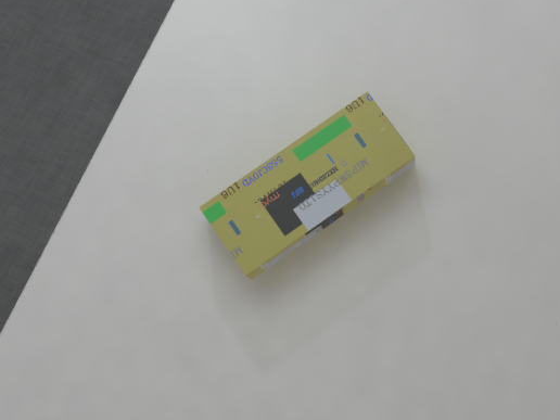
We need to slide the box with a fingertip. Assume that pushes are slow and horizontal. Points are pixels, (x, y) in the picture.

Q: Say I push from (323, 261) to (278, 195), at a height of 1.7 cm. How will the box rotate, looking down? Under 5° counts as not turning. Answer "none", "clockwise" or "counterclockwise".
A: clockwise
